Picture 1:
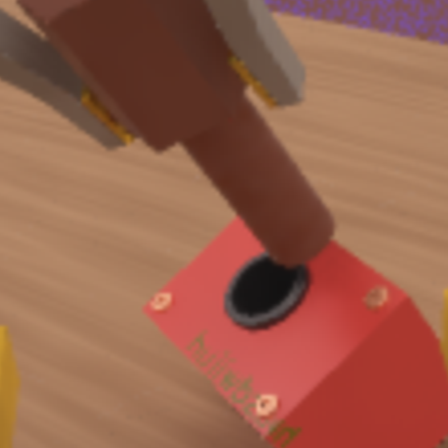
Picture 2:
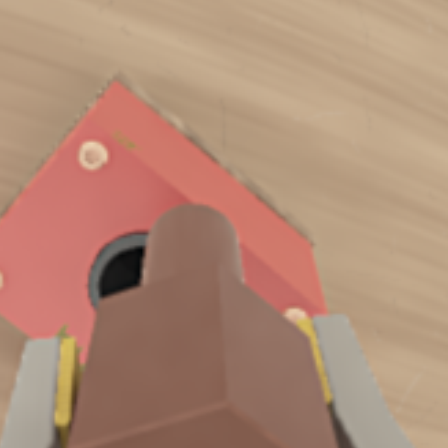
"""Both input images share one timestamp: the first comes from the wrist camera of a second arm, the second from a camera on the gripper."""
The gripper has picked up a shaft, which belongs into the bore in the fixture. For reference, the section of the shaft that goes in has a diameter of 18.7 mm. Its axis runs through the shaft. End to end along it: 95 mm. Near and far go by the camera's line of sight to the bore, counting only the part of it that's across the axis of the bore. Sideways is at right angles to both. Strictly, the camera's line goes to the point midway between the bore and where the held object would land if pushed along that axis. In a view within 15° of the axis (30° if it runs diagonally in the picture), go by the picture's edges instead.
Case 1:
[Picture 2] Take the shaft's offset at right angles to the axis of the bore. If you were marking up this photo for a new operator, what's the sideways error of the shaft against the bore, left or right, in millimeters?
Right, 9 mm
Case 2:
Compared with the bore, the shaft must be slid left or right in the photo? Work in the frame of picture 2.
Left
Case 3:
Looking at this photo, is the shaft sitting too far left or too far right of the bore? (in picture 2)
It's sitting too far right.
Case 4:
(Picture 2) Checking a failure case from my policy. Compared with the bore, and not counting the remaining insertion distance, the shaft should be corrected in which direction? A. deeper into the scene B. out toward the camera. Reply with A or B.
A
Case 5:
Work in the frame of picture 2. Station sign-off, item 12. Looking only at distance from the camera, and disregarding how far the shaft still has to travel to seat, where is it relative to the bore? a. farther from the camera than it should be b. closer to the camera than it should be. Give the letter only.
b
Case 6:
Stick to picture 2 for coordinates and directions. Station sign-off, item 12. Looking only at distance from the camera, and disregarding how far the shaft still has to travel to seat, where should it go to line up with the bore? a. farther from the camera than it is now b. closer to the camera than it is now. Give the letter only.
a
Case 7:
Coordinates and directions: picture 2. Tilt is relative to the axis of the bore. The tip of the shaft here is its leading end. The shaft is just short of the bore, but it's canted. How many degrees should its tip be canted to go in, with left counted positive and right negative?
-2°
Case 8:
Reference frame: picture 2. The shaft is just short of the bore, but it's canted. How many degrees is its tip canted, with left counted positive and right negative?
+2°
